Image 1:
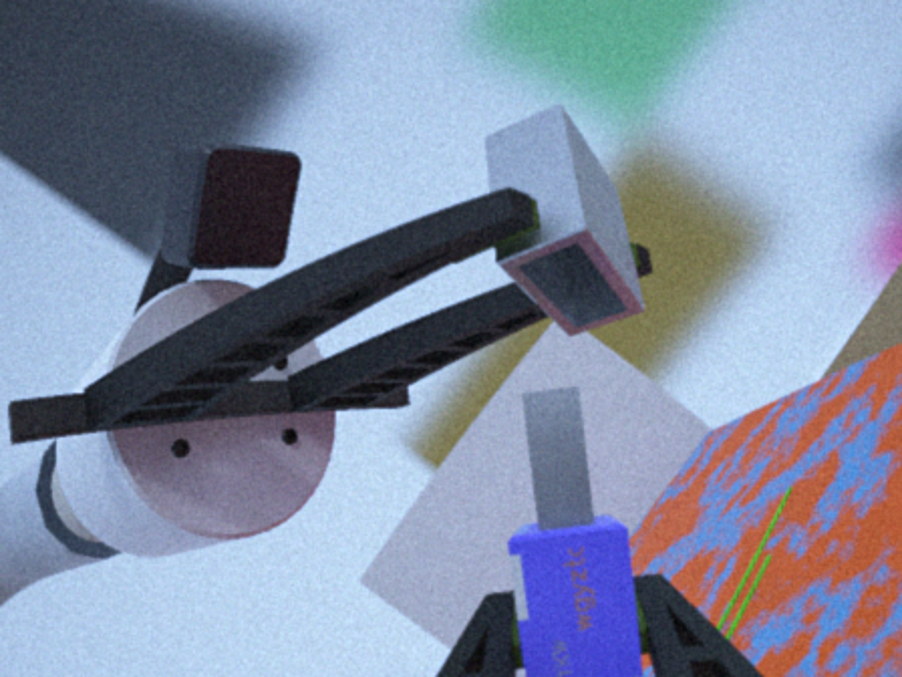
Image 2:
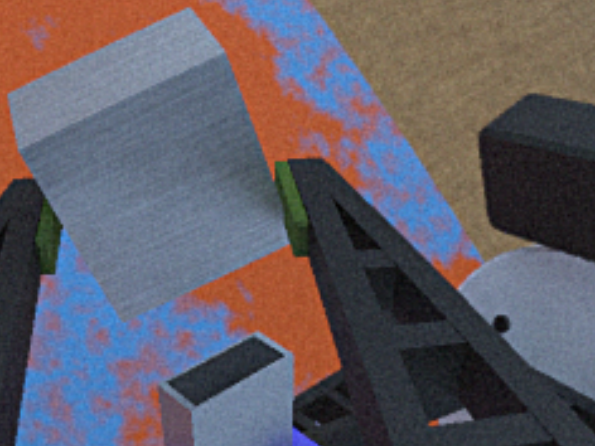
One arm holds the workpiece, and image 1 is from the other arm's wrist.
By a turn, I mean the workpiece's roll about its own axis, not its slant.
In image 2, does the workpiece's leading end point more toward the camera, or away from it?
away

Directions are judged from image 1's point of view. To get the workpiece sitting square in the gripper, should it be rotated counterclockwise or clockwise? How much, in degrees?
13° counterclockwise

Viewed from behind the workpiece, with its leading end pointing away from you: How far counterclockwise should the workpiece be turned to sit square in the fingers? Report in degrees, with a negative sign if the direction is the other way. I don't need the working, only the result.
-13

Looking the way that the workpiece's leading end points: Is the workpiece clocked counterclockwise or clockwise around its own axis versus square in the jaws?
counterclockwise
